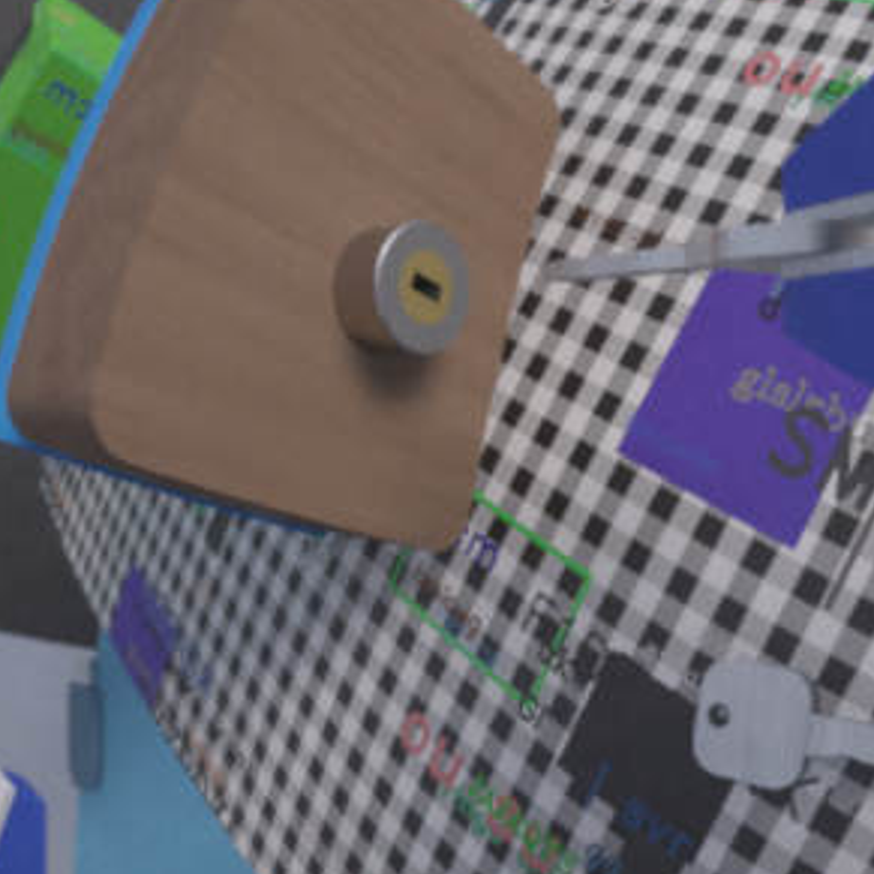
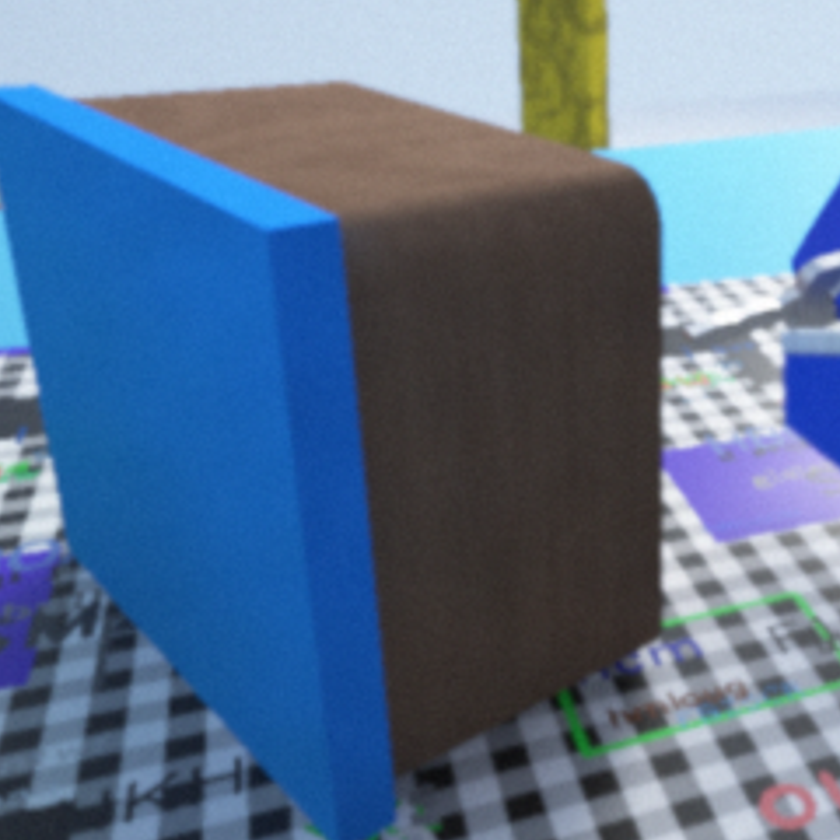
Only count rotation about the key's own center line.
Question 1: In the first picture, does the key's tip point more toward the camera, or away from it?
Away
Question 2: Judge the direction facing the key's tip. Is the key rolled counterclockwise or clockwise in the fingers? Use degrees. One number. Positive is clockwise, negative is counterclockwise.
0
